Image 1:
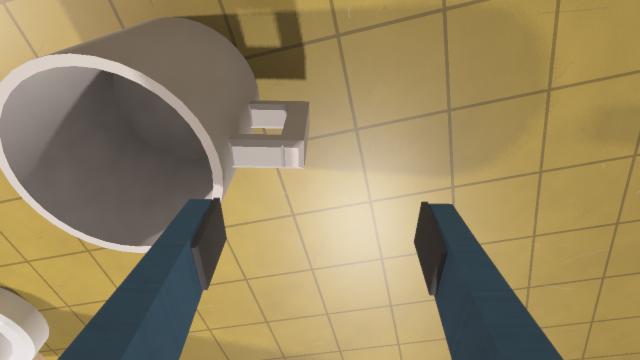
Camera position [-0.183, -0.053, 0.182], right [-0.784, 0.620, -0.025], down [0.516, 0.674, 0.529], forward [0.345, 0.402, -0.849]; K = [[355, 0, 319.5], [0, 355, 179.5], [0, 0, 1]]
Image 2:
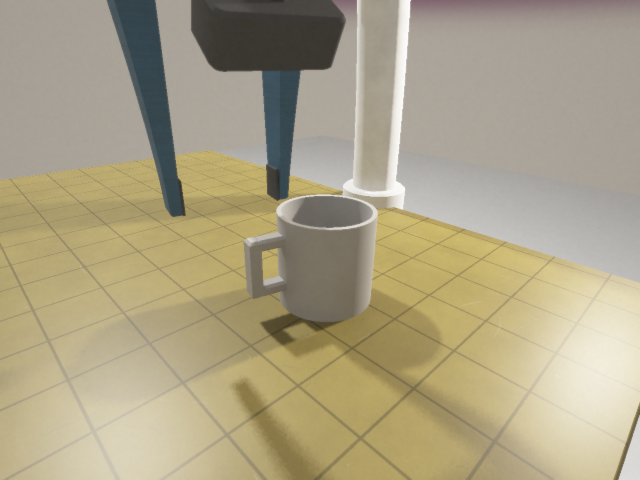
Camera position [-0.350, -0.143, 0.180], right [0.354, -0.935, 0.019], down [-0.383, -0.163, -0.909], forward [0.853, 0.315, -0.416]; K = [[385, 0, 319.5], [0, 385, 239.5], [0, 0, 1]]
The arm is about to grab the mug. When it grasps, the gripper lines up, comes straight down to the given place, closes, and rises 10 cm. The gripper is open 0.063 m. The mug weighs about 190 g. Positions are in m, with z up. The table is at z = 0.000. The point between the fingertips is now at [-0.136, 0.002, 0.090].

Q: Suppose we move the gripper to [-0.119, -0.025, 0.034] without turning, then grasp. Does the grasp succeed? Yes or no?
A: Yes

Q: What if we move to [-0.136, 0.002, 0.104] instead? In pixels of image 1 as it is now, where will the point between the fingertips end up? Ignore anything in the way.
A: [318, 249]

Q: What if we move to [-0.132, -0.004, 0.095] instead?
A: [296, 221]

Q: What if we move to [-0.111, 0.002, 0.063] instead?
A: [274, 207]

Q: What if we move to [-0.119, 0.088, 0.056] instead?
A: [397, 297]

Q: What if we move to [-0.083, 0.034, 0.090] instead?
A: [268, 329]

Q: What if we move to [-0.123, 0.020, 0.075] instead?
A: [323, 240]

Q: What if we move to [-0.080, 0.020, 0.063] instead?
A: [251, 263]

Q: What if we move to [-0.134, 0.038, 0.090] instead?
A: [376, 283]
